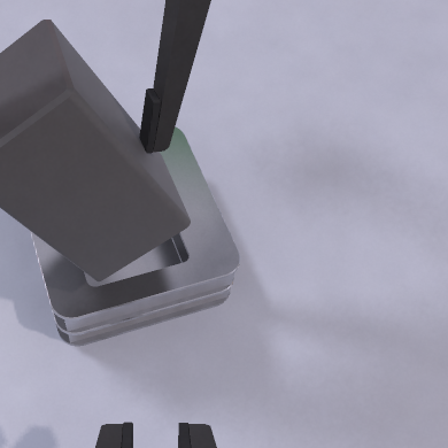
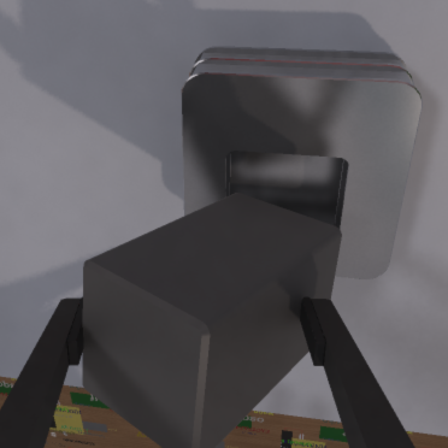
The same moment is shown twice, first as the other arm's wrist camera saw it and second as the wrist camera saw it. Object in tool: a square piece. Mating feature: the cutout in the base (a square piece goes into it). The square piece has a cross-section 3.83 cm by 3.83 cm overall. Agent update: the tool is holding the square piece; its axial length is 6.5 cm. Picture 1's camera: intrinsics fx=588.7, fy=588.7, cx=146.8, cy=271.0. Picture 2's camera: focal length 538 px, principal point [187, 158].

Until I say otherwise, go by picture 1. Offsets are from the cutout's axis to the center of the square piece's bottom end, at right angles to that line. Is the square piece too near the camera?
Yes
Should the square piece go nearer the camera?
No
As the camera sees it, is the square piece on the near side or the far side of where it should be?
the near side
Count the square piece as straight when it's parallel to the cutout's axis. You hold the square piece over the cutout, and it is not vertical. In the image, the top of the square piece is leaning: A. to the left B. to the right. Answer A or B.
A
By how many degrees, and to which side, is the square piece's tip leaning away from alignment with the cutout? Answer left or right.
31 degrees, right
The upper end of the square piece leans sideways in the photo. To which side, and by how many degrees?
Left, 31°
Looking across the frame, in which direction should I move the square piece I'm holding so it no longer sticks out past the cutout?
To the left.
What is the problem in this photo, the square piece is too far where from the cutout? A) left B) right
B
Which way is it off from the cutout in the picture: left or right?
Right
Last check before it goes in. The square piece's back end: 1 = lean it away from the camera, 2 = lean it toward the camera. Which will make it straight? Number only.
2
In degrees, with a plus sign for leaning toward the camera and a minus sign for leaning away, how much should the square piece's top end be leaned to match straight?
+3°
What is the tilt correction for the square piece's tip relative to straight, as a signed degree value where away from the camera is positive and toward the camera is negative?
+3°
